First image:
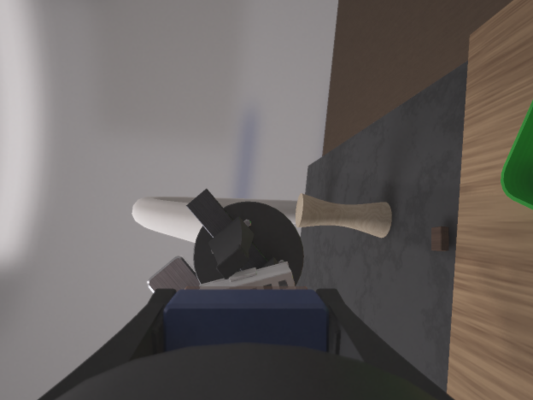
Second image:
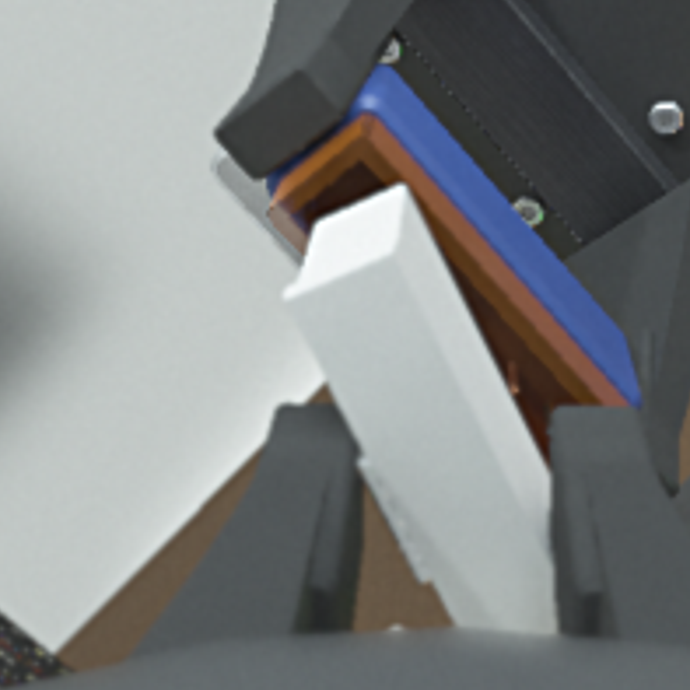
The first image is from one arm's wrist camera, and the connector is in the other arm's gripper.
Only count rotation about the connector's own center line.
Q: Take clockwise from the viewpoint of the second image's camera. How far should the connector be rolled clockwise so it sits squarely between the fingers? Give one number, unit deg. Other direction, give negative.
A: 26

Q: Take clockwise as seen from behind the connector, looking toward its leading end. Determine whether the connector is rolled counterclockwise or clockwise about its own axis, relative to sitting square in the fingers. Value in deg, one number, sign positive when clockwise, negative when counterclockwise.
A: -26

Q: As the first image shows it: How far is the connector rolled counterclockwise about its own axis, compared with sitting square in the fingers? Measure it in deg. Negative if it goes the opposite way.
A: -26

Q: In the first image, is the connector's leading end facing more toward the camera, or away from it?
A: toward
